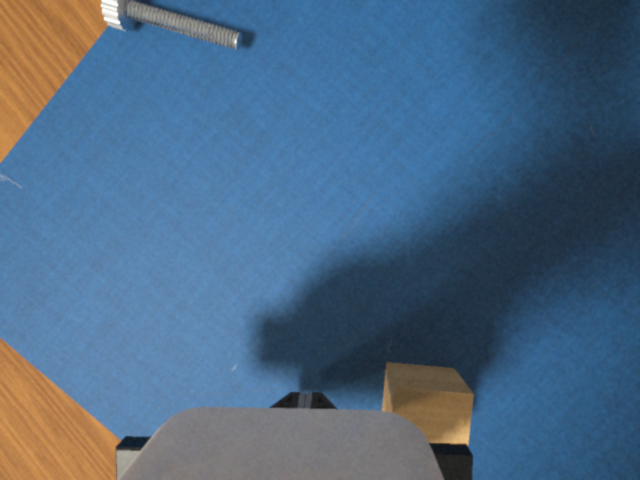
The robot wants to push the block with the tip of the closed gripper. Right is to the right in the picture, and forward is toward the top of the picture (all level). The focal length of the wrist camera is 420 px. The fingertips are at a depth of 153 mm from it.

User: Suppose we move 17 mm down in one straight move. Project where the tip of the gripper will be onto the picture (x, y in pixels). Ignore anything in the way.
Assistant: [309, 379]

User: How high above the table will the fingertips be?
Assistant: -11 mm

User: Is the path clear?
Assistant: No
